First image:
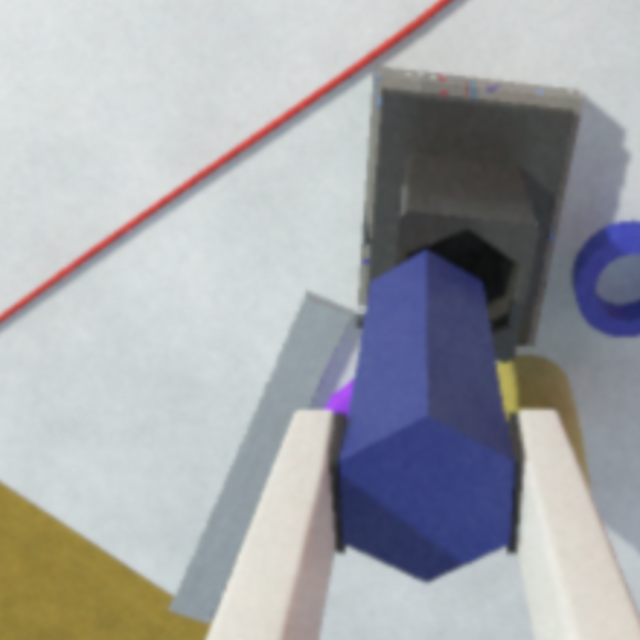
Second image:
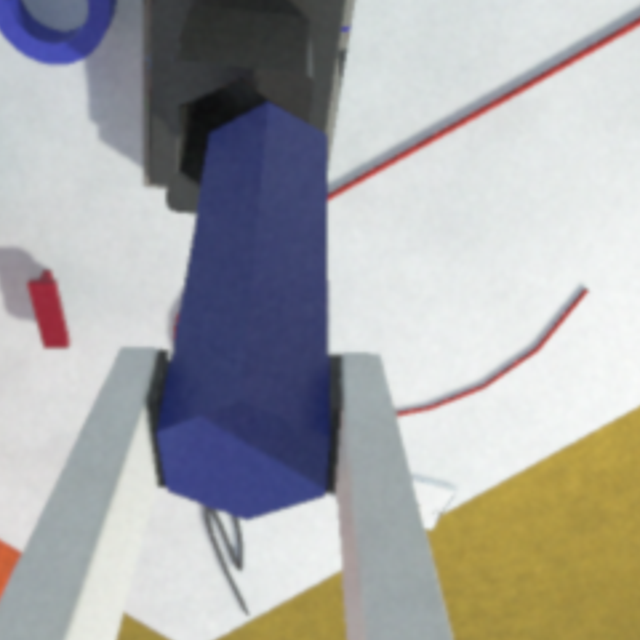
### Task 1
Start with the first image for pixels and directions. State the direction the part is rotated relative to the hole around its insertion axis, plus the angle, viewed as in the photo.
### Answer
counterclockwise, 6.0°
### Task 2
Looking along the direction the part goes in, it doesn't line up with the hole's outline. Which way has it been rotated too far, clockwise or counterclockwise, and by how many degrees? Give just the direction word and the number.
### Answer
counterclockwise 6.0
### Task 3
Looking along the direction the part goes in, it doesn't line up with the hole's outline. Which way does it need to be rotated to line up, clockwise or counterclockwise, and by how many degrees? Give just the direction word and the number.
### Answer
clockwise 6.0
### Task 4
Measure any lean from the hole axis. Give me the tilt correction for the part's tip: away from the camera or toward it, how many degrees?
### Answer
Toward the camera, 6.9°
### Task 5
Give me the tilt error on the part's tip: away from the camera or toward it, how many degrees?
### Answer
Away from the camera, 6.9°
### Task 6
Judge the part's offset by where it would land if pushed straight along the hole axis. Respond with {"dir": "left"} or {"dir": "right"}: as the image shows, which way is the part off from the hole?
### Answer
{"dir": "left"}
